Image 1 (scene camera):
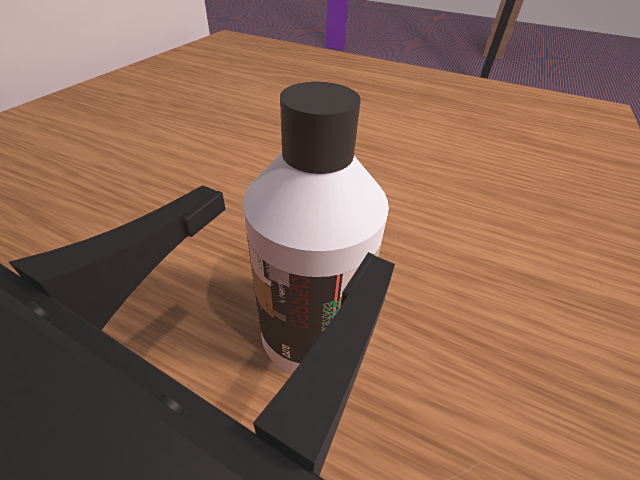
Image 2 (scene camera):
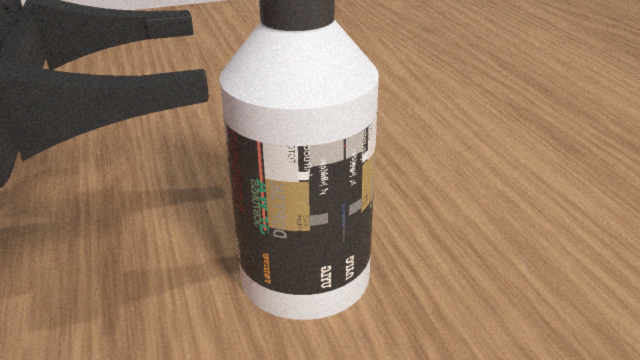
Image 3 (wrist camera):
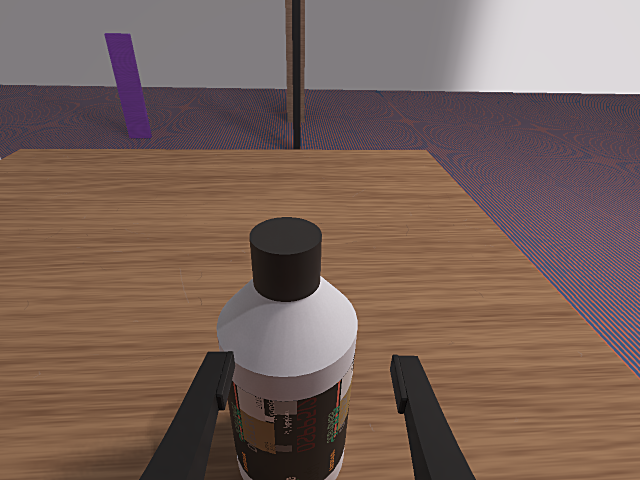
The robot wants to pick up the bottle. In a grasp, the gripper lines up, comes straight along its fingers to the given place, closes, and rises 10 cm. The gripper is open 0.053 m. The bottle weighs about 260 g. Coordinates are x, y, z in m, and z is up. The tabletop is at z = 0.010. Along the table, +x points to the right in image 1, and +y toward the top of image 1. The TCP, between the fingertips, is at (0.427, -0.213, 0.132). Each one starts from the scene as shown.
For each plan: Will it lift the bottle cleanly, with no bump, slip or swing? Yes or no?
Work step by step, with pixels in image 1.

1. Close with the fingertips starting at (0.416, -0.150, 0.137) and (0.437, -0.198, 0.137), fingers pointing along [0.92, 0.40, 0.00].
Open fingertips: (272, 120) and (322, 188)
Their height above the table: 0.127 m
Way in: clear.
The fingers overlap it by 0.005 m from their tips.
They meet a corner or a slope.
That's too steep for friction to hold.
Answer: No

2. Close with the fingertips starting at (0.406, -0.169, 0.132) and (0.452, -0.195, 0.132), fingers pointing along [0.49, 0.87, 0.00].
Open fingertips: (244, 154) and (364, 197)
Their height above the table: 0.122 m
Way in: clear.
The fingers overlap it by 0.008 m from their tips.
They meet a corner or a slope.
That's too steep for friction to hold.
Answer: No

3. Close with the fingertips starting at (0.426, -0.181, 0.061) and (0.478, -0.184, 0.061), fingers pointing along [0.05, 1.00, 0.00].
Open fingertips: (293, 287) and (395, 294)
Their height above the table: 0.051 m
Way in: a finger hits the bottle at (287, 318).
Answer: No

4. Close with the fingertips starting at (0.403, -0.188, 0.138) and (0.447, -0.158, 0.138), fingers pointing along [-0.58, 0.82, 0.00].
Open fingertips: (227, 168) and (344, 132)
Their height above the table: 0.128 m
Way in: clear.
The fingers overlap it by 0.021 m from their tips.
Width at the pads: 0.028 m
Once gripped, the pads press on it about 25° from head-on.
Weight: about 260 g
Center of mass: (313, 265)
The pads can hold that.
Answer: Yes
